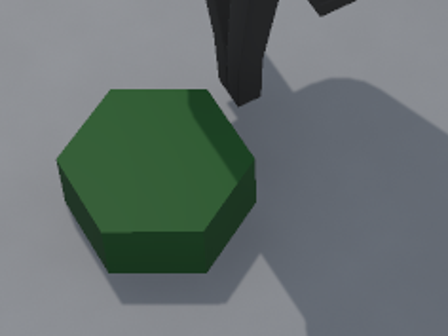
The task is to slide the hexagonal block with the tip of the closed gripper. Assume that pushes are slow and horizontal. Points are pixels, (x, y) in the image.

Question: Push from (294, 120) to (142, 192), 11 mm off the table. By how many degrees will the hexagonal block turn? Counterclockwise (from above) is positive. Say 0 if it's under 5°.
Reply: 0
